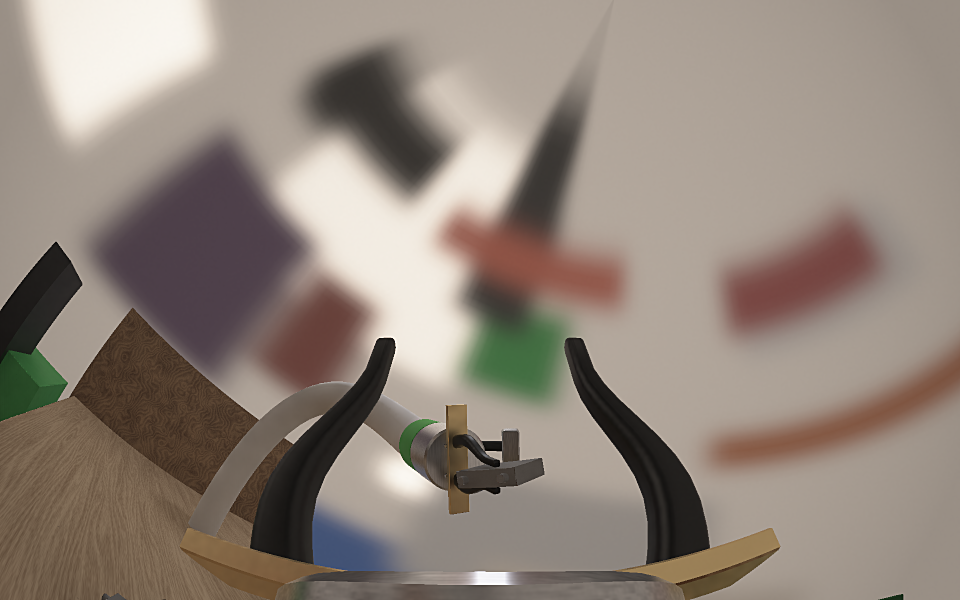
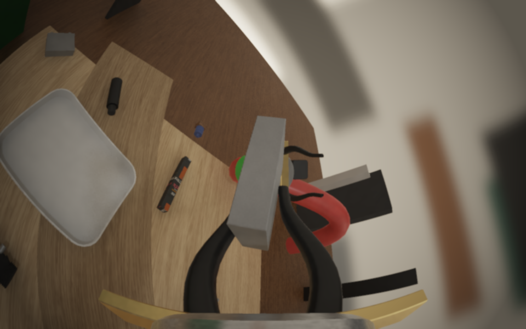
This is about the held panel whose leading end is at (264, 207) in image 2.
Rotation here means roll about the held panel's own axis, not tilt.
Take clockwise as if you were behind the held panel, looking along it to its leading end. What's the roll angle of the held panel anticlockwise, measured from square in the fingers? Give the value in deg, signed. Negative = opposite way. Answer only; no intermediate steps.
-11

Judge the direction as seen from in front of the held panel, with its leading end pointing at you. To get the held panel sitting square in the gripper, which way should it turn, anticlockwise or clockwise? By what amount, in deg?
clockwise, 11°
